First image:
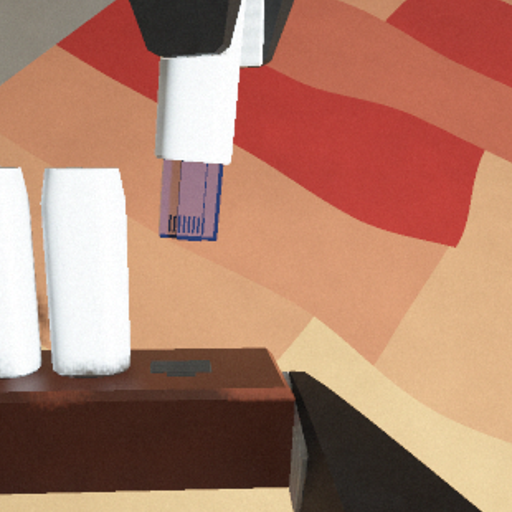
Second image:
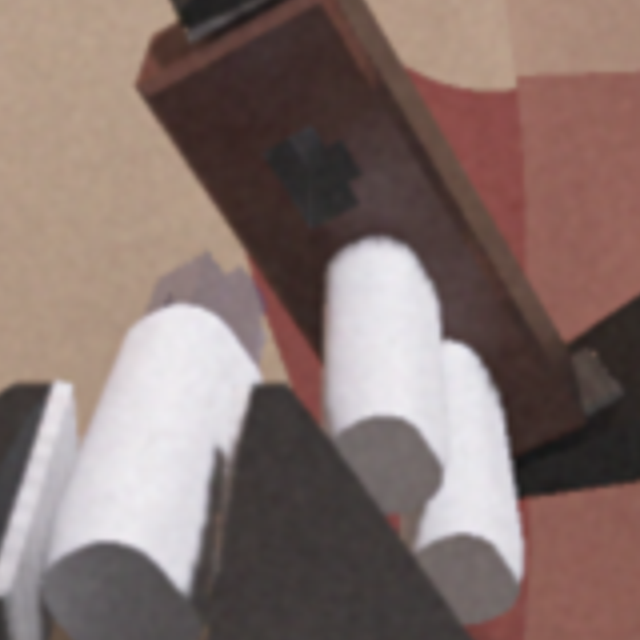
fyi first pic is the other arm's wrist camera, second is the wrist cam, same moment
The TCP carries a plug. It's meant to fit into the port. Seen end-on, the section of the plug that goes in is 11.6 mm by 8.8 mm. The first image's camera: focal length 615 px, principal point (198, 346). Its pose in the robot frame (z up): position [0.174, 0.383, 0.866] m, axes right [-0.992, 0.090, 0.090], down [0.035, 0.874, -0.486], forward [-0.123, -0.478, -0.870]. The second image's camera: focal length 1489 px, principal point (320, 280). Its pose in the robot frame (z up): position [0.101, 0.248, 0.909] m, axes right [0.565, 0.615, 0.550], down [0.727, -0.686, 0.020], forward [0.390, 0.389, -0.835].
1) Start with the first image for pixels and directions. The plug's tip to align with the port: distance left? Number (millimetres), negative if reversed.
1.3
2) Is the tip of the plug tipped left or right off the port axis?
left
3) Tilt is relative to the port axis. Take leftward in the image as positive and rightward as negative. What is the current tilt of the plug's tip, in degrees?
4°
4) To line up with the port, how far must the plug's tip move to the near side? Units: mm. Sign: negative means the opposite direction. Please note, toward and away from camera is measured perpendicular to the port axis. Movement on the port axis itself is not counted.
11.0
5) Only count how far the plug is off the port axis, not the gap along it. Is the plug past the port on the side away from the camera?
Yes
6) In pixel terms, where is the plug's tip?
(186, 237)
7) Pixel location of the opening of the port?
(180, 366)
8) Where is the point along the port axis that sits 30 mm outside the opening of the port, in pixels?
(180, 213)
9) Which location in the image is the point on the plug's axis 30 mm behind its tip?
(198, 79)
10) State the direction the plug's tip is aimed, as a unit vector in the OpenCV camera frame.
[-0.08, 0.95, 0.29]
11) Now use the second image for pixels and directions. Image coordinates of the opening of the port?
(311, 178)
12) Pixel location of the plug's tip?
(213, 305)
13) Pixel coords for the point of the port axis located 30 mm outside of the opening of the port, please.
(305, 300)
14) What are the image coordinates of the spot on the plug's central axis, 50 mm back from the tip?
(128, 585)
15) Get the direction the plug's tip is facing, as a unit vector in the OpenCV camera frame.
[0.07, -0.43, 0.90]
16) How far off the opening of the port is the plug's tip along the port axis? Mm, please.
24.1 mm
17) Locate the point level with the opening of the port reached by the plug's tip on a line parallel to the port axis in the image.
(228, 207)
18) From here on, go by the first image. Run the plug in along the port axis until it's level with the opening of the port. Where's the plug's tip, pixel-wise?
(187, 349)
